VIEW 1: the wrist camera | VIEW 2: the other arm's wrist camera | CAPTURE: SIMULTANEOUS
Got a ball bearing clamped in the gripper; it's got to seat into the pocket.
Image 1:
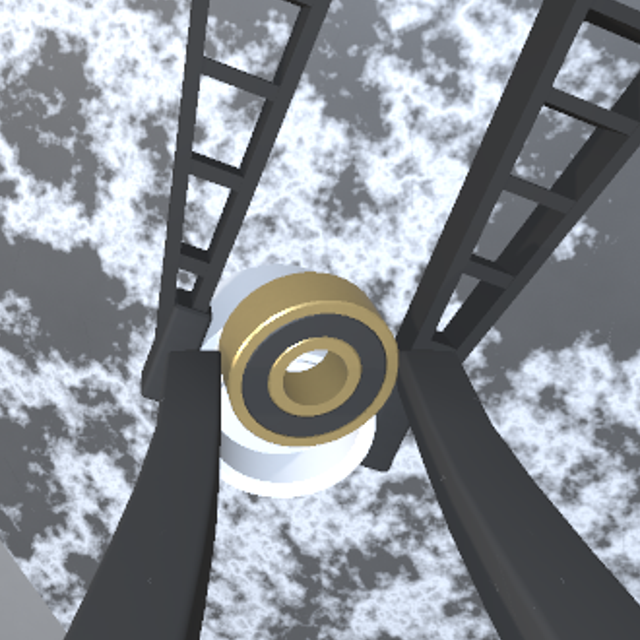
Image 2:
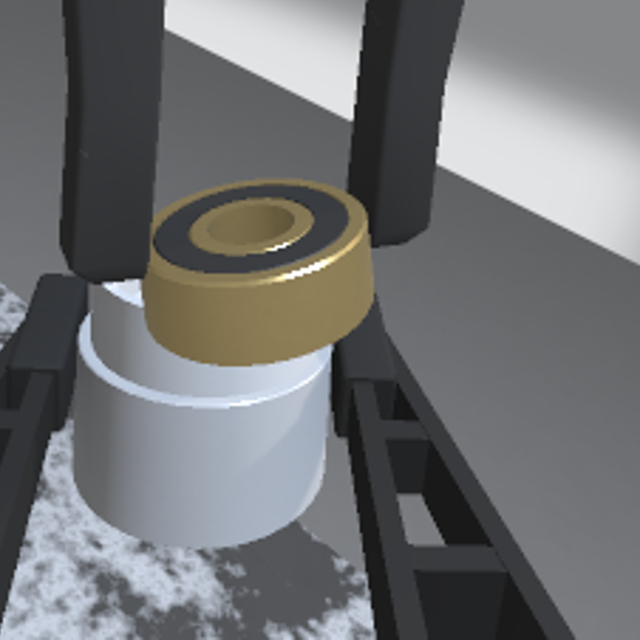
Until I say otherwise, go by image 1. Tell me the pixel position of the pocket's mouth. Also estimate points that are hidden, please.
(284, 428)
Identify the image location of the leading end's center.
(299, 345)
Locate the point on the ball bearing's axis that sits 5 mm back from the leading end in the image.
(309, 365)
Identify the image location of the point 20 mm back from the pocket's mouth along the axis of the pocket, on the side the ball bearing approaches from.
(293, 524)
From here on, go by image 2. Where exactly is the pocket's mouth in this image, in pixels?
(210, 261)
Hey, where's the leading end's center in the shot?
(259, 295)
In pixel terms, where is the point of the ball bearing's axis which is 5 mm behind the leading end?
(254, 250)
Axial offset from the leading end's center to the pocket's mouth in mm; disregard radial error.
4.3 mm
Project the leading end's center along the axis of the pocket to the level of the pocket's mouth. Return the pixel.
(257, 334)
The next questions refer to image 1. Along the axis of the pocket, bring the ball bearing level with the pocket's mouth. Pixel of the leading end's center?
(297, 329)
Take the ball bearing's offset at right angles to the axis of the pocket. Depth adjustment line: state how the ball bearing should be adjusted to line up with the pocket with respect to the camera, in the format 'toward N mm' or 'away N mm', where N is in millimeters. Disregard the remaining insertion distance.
away 18.0 mm
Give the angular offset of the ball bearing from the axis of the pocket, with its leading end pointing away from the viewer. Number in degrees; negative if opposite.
-2
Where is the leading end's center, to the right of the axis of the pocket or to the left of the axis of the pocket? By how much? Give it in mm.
Right, 3.8 mm
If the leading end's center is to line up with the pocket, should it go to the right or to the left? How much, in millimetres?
Left, 3.8 mm
